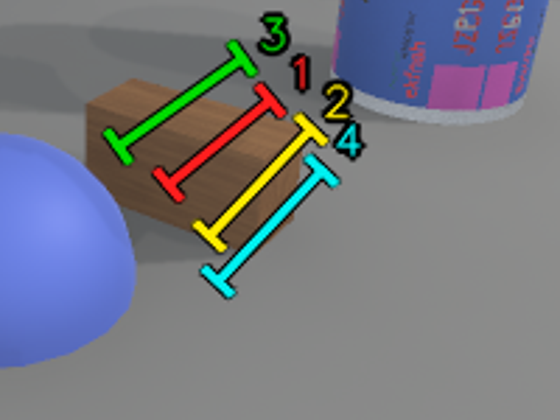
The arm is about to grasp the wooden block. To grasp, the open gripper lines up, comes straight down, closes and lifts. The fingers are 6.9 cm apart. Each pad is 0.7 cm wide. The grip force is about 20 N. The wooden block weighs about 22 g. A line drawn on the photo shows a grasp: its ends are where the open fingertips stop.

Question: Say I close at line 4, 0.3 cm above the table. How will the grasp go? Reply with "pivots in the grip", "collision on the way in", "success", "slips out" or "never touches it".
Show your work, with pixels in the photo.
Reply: Open fingertips: (217, 281) and (321, 170)
Way in: clear.
The fingers overlap it by 2.6 cm from their tips.
Width at the pads: 2.3 cm
Once gripped, the pads press on it head-on.
Weight: about 22 g
Center of mass: (189, 161), 2.6 cm horizontally from the middle of where it's gripped
The pads can hold that.
Answer: success
